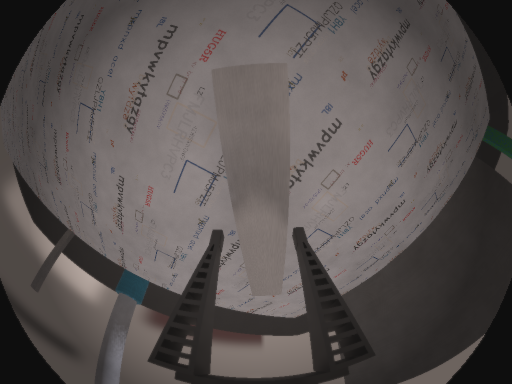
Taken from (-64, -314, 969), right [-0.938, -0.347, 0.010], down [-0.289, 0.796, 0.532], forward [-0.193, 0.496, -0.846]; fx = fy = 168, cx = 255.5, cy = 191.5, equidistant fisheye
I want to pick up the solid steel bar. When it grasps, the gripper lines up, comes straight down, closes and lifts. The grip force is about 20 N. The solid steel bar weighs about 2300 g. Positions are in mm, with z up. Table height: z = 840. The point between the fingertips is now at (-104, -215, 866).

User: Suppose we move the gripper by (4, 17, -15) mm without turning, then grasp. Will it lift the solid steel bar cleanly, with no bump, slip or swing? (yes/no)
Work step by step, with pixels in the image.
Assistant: Open fingertips: (218, 232) and (278, 231)
Their height above the table: 11 mm
Way in: a finger hits the solid steel bar at (281, 236).
Answer: no
